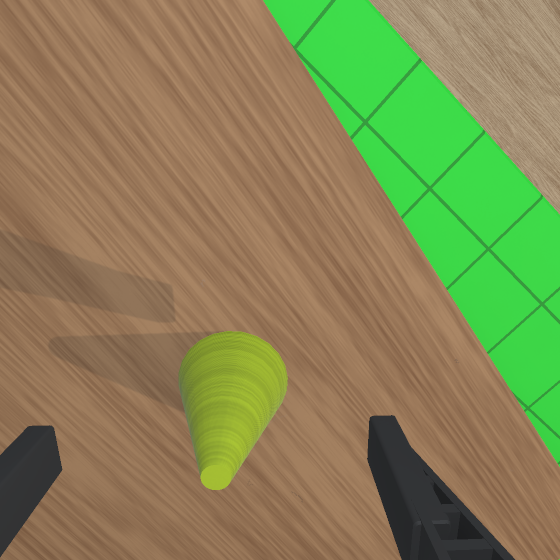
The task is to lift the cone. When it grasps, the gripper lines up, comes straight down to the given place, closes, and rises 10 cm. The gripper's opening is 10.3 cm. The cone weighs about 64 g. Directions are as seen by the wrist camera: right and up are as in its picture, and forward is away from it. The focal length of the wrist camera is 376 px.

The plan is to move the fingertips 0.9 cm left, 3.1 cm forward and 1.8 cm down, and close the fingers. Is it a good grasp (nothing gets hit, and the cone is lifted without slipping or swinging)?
Yes
